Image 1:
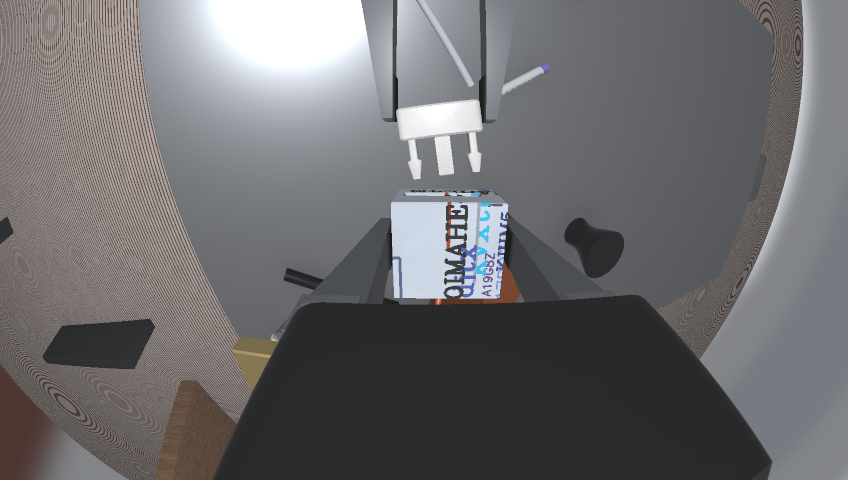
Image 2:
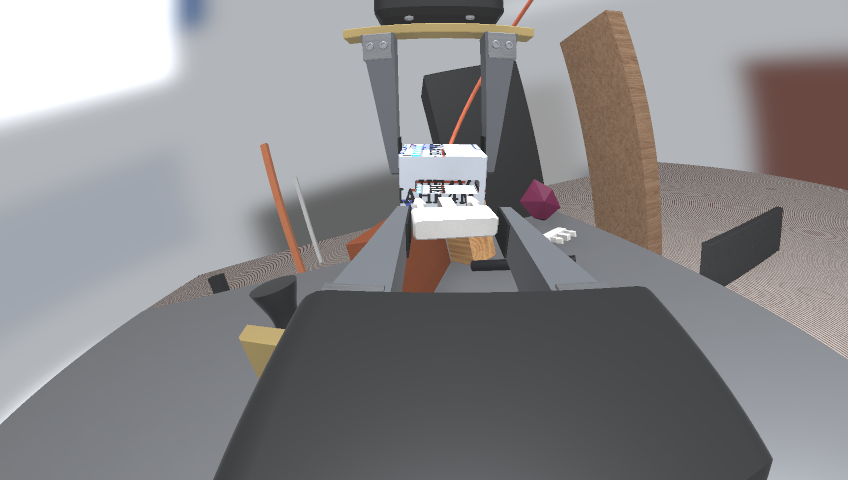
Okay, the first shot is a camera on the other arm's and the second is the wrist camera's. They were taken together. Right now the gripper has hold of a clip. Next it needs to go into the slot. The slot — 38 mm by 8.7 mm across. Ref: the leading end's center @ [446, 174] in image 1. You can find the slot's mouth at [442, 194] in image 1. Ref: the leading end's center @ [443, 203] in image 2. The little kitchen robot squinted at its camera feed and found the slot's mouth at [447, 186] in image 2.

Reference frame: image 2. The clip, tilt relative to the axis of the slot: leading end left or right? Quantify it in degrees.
8° left

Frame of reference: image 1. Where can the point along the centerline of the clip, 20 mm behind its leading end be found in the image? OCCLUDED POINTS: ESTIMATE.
[441, 135]

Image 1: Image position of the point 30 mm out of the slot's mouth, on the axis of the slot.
[443, 132]

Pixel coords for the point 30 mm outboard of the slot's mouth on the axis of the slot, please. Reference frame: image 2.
[450, 203]

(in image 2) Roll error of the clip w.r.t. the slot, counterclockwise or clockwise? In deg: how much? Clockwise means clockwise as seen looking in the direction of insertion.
0°

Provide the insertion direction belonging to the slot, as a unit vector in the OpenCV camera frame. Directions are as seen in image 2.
[0.02, -0.43, 0.90]

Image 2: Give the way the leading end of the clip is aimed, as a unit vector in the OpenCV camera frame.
[-0.12, -0.43, 0.89]

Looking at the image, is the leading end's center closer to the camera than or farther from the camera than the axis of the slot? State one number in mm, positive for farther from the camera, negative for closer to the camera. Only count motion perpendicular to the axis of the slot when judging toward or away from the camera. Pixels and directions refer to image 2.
7.0

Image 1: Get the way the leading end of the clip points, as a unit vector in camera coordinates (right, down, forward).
[0.14, 0.94, 0.33]

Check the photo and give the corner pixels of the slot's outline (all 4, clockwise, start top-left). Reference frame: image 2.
[415, 179], [479, 180], [478, 194], [415, 193]

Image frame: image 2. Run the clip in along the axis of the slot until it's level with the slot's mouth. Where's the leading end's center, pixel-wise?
[443, 198]

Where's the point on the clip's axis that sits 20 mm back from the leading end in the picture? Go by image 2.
[450, 216]

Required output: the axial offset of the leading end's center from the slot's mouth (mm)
8.9

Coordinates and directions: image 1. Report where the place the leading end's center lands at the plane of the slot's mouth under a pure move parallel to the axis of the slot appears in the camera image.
[446, 191]
